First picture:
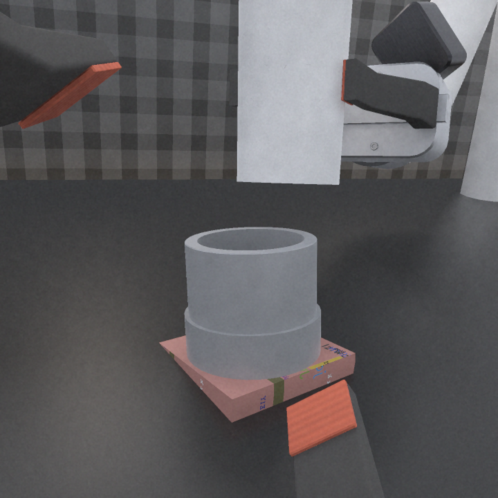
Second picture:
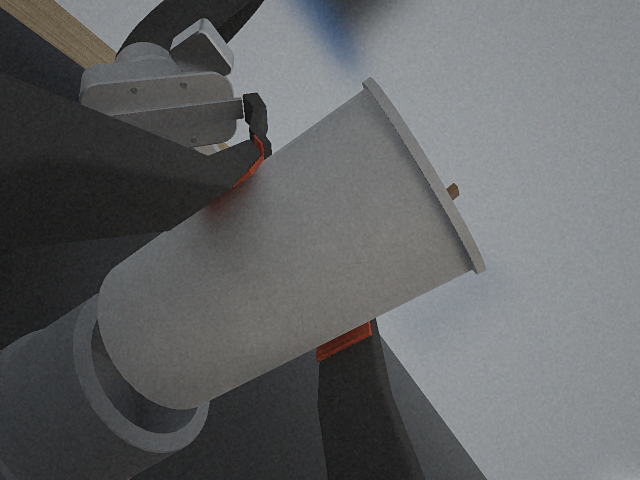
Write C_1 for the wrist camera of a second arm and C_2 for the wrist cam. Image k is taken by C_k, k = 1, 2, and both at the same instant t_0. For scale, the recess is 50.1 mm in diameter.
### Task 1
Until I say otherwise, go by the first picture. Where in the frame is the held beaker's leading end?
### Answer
[287, 182]
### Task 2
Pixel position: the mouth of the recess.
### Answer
[250, 238]
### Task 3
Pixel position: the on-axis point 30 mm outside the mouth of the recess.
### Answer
[249, 173]
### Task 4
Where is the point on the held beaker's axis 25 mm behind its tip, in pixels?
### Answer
[289, 128]
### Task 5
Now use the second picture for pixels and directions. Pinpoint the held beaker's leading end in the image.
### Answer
[170, 328]
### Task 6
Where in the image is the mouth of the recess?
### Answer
[153, 362]
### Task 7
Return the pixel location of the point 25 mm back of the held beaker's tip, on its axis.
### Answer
[235, 289]
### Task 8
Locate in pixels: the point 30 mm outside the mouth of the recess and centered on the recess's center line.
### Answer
[220, 320]
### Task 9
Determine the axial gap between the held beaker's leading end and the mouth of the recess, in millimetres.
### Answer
24.7 mm
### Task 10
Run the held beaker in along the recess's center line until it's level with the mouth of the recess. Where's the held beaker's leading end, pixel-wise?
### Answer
[108, 367]
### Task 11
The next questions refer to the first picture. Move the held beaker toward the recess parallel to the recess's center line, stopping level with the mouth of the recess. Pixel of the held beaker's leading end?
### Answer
[288, 234]
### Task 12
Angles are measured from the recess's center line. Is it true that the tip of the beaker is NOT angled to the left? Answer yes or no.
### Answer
no
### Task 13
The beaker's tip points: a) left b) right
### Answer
a
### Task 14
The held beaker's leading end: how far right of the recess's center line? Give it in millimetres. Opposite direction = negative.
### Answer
17.8
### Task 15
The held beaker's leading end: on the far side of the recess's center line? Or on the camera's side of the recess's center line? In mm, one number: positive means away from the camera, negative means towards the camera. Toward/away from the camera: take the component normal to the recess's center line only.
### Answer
8.9
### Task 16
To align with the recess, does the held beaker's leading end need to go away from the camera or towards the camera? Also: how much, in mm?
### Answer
towards, 8.9 mm
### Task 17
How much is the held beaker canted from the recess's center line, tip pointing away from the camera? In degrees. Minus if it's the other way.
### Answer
-5
